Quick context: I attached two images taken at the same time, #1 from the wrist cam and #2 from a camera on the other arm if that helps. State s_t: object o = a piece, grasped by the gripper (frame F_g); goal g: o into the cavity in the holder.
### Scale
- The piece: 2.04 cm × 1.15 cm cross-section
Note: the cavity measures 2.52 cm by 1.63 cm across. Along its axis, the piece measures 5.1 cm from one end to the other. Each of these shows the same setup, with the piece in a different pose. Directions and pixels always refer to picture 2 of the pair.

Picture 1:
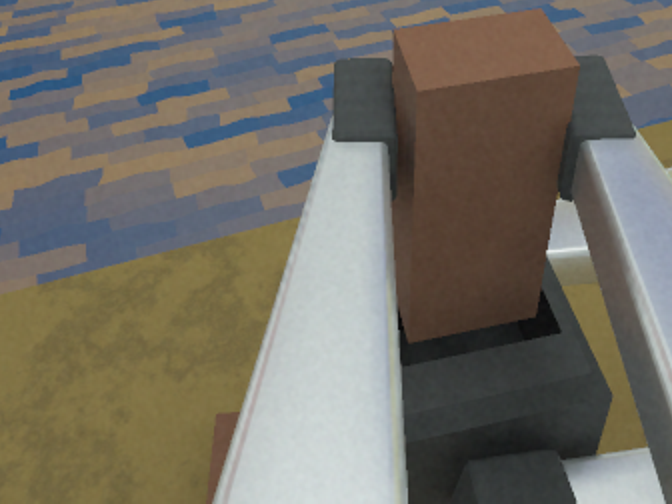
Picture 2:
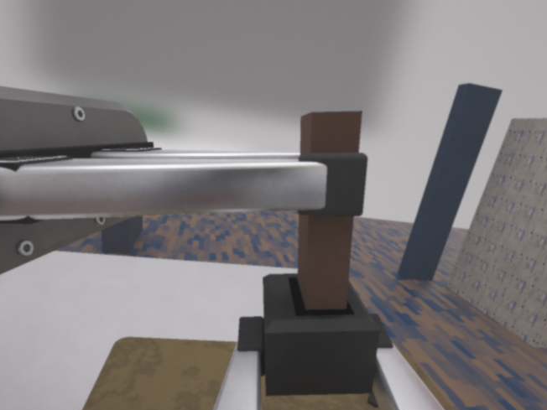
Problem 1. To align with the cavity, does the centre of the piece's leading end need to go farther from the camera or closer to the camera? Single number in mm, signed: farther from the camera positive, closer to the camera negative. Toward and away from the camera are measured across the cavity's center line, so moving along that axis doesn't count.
-1

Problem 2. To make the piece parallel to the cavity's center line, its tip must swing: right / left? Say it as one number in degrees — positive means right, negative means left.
0.0

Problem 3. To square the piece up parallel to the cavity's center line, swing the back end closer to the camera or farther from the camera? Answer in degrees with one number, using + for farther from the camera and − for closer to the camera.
0.0

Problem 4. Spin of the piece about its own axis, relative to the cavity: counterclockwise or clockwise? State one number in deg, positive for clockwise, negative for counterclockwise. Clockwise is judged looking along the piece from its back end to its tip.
0.0
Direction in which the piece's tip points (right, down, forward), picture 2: [0.02, 0.94, 0.35]

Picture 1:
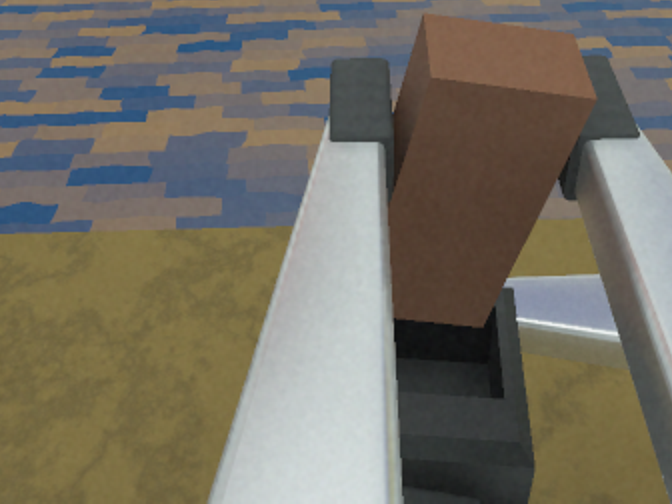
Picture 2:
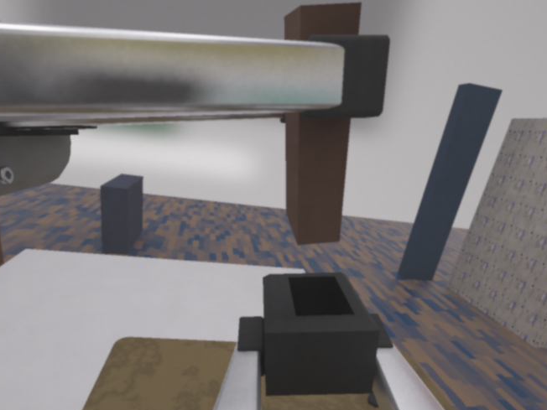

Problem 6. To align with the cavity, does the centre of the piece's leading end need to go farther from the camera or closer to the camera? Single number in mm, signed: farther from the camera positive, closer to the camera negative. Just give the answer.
-2

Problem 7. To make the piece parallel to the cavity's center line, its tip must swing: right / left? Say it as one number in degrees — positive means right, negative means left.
0.3

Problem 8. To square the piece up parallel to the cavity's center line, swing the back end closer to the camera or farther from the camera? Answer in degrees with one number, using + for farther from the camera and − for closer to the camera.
11.3

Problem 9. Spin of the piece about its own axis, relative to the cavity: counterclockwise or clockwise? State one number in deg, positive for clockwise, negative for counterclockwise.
-4.0
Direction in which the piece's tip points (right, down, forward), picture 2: [0.05, 0.85, 0.52]

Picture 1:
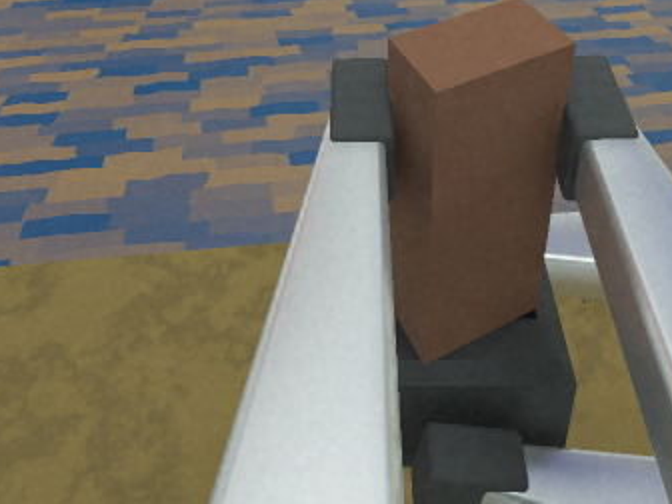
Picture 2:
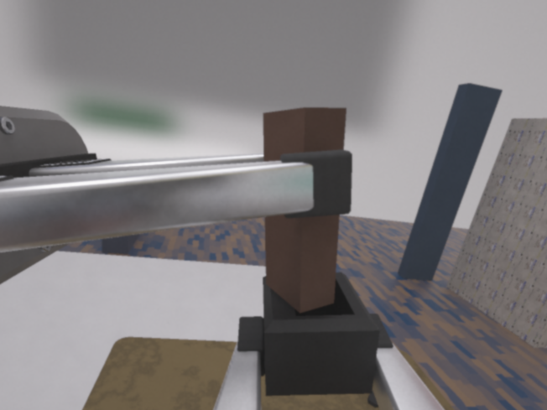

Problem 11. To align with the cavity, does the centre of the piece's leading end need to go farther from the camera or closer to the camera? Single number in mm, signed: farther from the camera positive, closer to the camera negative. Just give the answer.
2

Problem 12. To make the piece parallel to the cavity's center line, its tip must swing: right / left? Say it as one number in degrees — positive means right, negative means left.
0.0

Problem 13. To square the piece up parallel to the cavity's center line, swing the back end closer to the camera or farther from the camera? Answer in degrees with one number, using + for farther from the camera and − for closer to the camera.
0.0

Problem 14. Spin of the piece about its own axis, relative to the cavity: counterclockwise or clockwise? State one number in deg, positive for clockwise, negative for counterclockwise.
-25.9
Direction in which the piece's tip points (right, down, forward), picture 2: [0.02, 0.94, 0.35]
